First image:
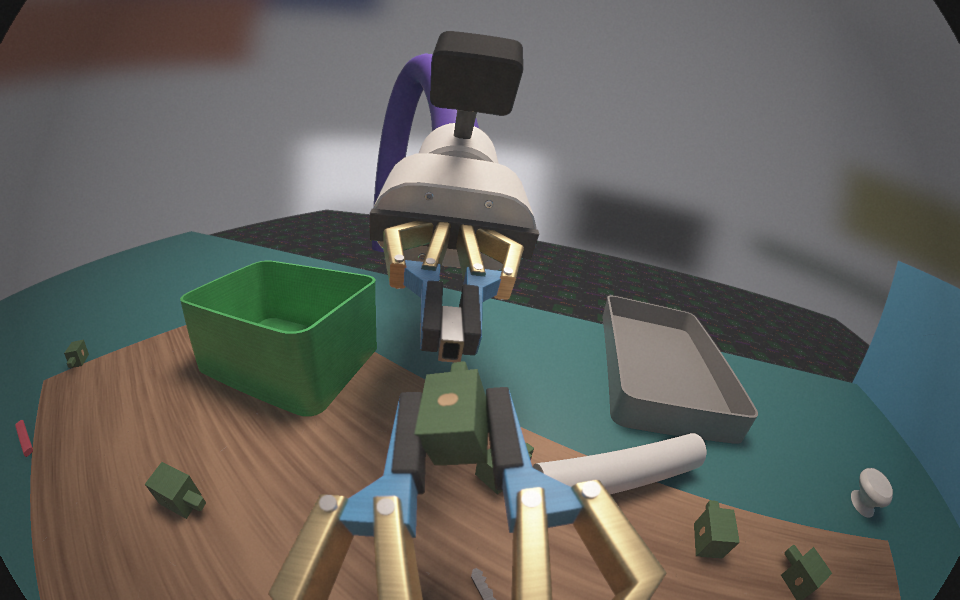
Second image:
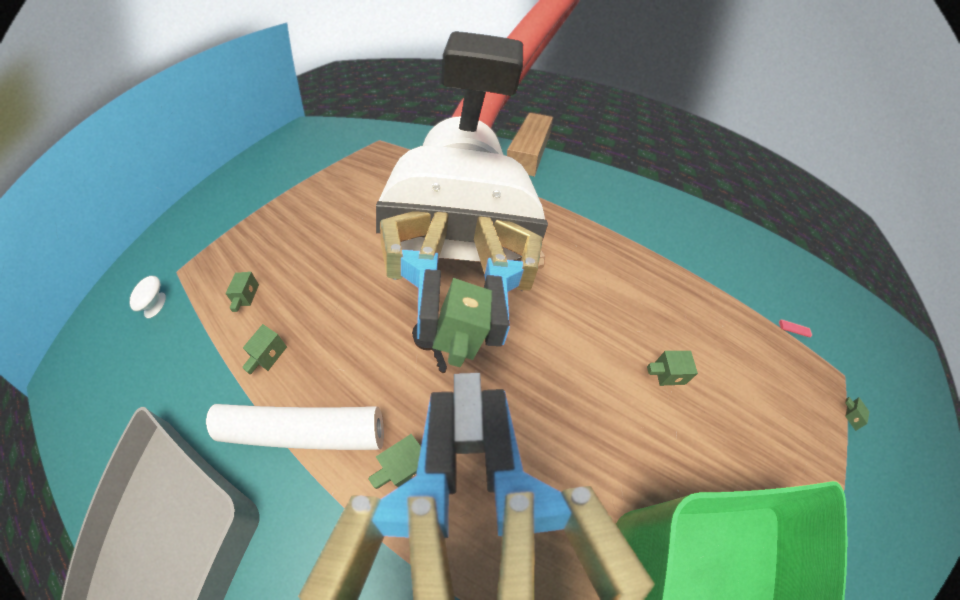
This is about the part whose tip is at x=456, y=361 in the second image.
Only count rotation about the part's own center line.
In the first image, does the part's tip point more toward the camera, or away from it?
away

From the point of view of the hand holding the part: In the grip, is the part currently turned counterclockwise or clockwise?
counterclockwise
